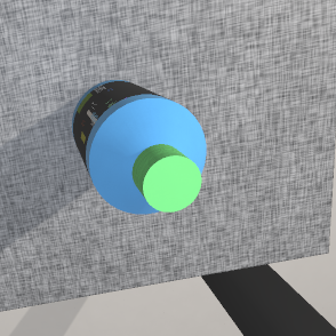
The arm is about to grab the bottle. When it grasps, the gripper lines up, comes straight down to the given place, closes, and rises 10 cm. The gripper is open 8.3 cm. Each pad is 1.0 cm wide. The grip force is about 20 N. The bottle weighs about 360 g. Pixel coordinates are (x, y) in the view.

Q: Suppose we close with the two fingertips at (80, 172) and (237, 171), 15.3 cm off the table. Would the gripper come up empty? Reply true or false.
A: false
